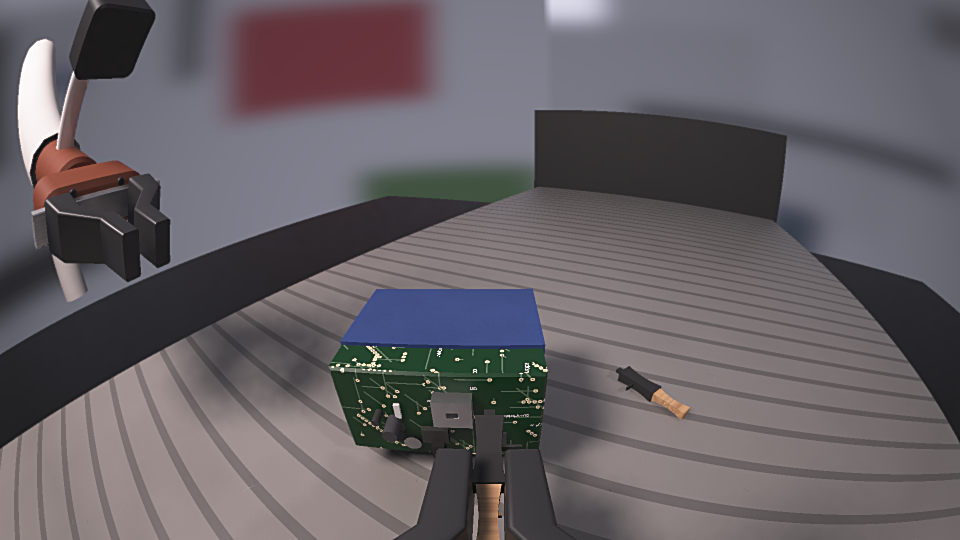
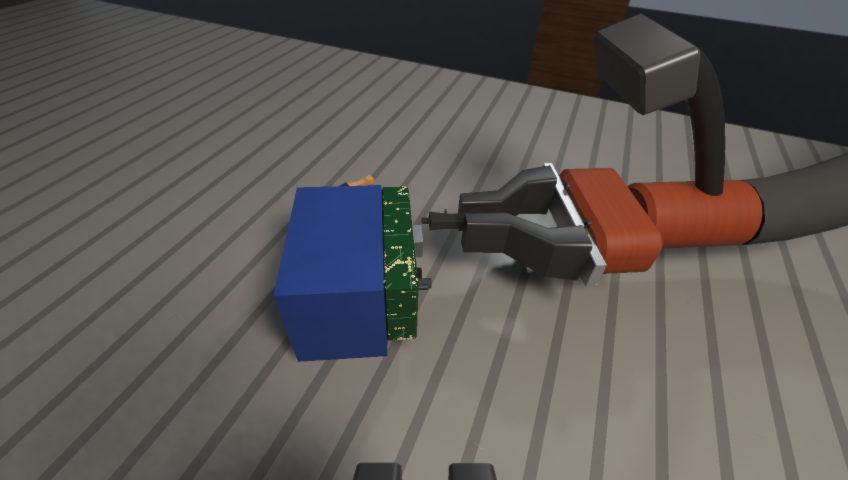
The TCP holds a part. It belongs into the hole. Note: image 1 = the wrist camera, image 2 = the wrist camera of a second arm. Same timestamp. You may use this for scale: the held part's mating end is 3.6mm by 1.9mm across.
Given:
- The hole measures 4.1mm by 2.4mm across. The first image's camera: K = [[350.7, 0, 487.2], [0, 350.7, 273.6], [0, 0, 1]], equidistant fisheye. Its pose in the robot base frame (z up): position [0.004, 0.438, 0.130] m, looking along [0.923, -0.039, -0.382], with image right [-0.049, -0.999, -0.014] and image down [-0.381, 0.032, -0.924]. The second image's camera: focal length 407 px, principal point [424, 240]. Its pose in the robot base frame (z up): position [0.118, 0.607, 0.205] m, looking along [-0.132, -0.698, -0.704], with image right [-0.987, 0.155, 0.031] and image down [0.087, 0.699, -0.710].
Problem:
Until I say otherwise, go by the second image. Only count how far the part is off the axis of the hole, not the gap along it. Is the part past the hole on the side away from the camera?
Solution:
Yes
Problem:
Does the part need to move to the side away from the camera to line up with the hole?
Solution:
No
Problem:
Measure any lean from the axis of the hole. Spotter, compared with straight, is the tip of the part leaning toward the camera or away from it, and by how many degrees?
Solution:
Toward the camera, 3°
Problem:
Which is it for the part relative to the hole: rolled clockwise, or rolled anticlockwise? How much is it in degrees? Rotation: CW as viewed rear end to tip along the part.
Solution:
Unclear from this view: somewhere between 11° clockwise and 18° anticlockwise. I'd look again from closer, or from another side.
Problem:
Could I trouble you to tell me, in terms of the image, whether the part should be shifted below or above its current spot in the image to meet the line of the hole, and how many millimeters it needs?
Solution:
Below, 11.5 mm
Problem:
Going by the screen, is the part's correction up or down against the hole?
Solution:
The correction is down on the screen.
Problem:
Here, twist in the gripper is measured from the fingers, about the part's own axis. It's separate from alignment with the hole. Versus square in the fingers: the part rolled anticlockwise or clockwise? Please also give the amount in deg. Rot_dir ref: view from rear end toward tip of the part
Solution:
Hard to tell from this view: somewhere between 8° clockwise and 20° anticlockwise. I'd look again from closer, or from another side.
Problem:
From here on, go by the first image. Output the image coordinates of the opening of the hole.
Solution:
[451, 416]
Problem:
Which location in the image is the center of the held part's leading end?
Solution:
[489, 411]
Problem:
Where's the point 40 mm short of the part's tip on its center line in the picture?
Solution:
[488, 522]
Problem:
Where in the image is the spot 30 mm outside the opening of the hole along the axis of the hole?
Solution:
[441, 489]
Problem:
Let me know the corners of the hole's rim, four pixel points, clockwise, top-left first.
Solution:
[445, 413], [457, 413], [458, 418], [446, 418]
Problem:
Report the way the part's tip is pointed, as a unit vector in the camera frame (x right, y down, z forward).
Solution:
[0.01, -0.45, 0.90]
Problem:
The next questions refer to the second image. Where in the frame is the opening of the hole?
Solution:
[421, 241]
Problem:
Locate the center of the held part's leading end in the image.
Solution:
[421, 220]
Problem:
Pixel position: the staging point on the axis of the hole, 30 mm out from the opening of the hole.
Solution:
[474, 238]
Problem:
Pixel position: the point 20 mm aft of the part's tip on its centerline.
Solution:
[455, 221]
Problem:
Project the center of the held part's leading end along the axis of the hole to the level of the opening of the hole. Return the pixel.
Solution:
[420, 220]
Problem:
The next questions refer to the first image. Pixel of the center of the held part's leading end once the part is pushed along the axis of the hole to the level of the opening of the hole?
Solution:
[489, 409]
